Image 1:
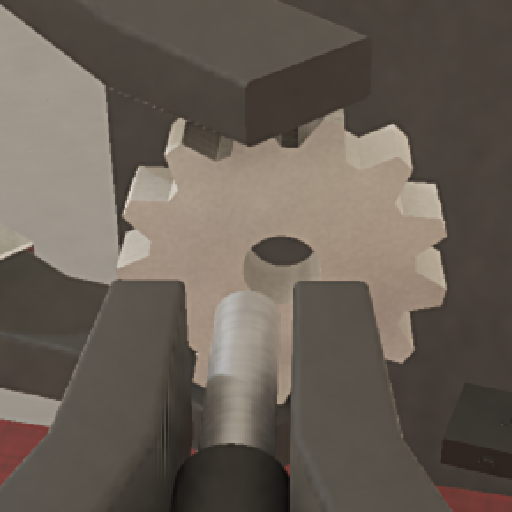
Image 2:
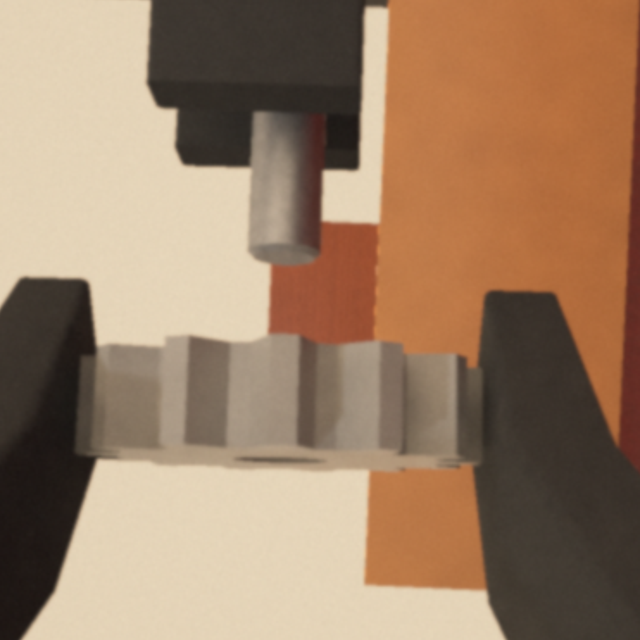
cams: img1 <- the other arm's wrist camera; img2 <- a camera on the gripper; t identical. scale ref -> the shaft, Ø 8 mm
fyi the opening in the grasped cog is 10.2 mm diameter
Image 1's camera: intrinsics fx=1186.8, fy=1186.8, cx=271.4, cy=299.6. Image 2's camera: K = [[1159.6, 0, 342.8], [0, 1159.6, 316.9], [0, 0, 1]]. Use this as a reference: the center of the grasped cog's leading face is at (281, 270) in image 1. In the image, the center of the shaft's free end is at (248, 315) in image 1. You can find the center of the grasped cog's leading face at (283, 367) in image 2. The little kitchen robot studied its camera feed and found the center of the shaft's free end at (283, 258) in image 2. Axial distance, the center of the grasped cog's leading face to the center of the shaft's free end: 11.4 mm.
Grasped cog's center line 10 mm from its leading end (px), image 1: (283, 234)
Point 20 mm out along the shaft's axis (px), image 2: (276, 443)
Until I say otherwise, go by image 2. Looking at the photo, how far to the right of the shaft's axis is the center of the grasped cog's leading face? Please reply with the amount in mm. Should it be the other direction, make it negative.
0.4
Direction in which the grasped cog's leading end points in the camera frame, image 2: [0.02, -0.98, 0.18]
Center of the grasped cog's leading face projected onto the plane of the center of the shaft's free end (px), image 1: (279, 317)
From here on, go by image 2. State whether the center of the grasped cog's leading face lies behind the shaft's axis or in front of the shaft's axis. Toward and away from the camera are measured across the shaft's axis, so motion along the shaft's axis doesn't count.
Behind
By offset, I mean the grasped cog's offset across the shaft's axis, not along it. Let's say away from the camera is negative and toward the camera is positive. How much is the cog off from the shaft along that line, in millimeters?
-3.8 mm
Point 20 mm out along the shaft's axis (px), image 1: (254, 236)
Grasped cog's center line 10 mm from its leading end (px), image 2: (280, 458)
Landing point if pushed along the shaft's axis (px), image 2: (287, 266)
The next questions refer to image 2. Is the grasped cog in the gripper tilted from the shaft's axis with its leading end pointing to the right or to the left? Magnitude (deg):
Left, 1 degree
